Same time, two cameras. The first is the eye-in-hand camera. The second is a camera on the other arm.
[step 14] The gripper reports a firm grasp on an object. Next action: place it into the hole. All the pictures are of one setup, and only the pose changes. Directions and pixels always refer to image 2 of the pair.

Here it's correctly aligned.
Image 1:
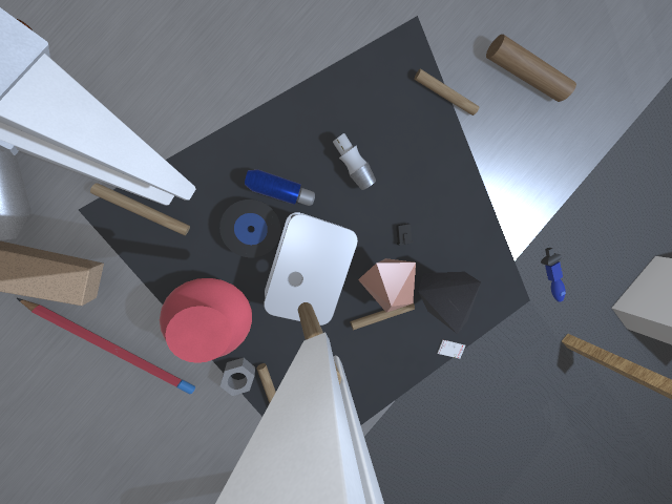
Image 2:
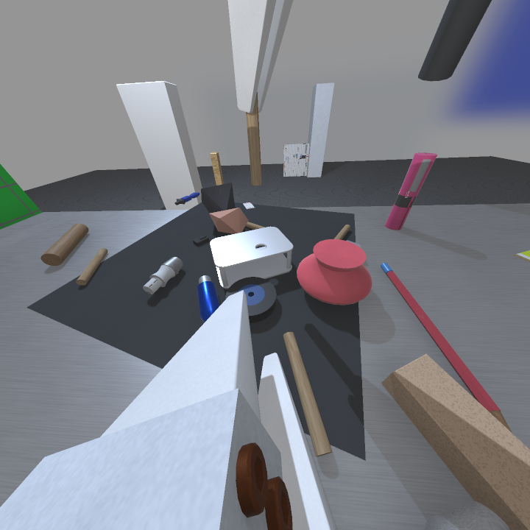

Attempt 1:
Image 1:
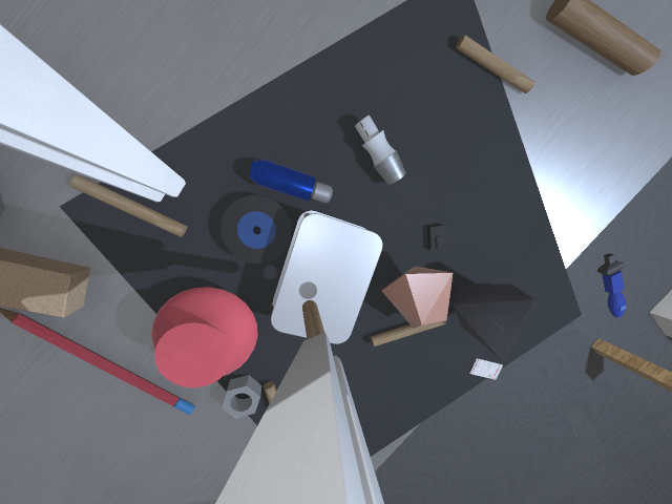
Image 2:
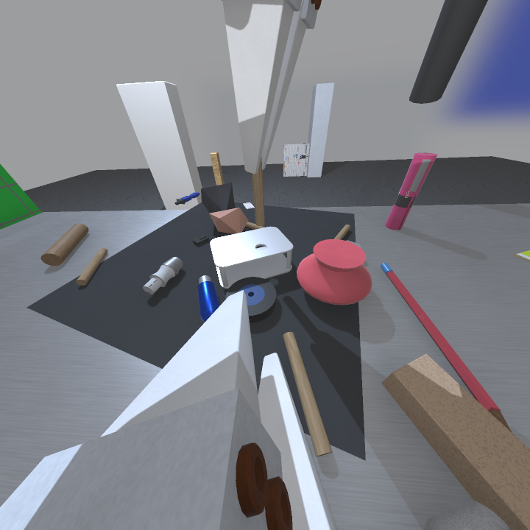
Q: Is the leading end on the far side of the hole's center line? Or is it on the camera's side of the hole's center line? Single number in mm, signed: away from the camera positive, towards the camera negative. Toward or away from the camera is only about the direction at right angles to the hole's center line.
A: -0.6
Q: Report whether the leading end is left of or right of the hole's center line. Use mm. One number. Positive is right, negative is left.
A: +0.9
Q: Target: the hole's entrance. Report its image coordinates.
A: [261, 246]

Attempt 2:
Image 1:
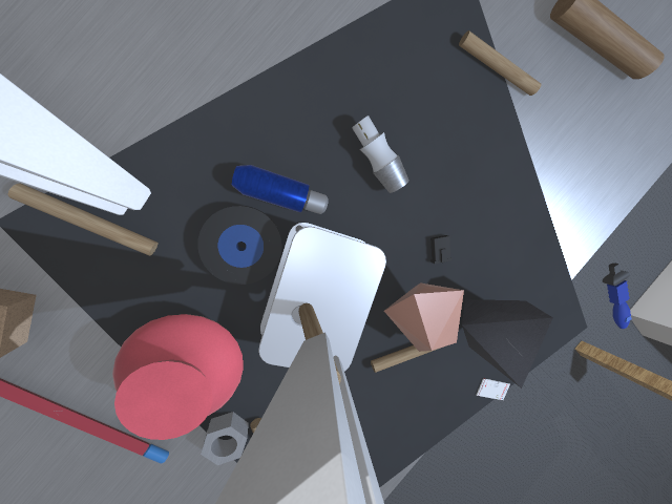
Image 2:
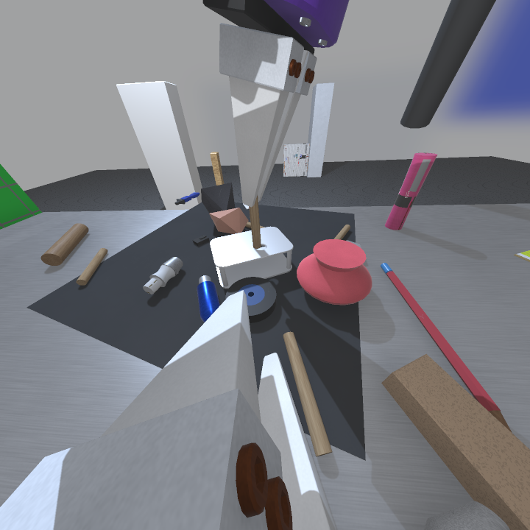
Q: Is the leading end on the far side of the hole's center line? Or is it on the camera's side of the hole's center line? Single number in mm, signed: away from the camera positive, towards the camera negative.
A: 0.0
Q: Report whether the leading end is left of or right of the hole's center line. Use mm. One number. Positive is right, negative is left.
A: -4.1
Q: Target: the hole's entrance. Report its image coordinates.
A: [261, 246]

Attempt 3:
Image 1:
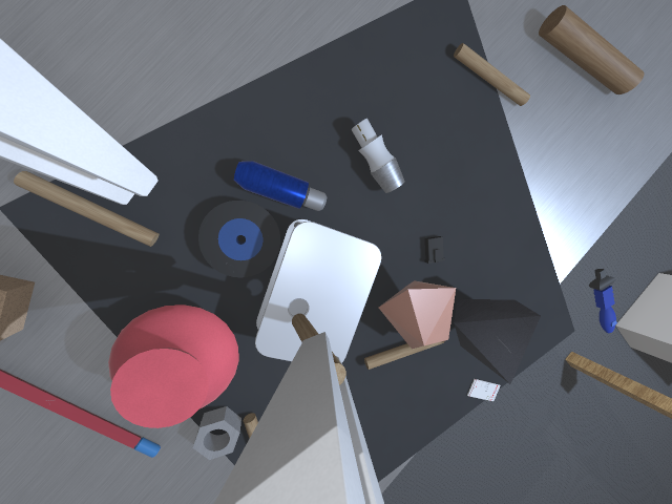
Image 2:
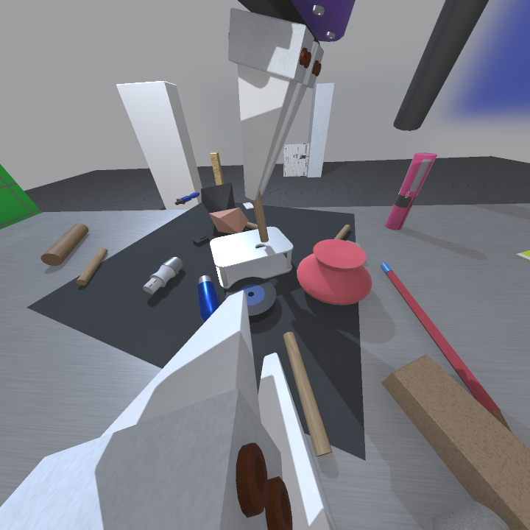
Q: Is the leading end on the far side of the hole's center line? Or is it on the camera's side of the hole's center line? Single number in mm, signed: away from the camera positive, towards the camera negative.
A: +2.8
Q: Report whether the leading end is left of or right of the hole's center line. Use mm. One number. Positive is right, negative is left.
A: +4.3
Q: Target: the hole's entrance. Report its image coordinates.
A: [261, 246]
